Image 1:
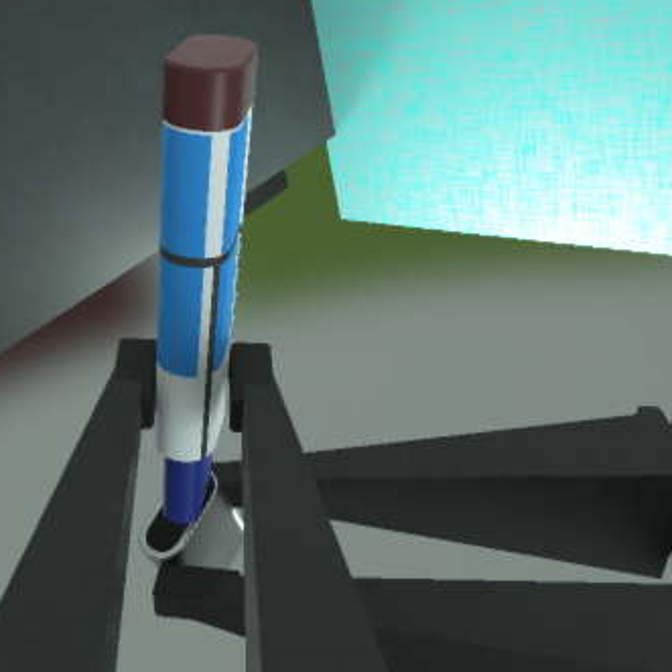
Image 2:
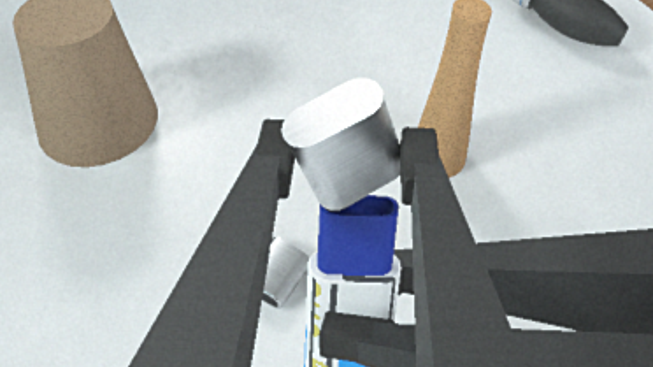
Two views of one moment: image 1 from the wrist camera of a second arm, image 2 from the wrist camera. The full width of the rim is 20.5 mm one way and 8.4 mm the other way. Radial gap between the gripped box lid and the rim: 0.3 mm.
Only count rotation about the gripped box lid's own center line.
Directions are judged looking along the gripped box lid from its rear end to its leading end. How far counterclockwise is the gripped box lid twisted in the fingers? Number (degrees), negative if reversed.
26.8
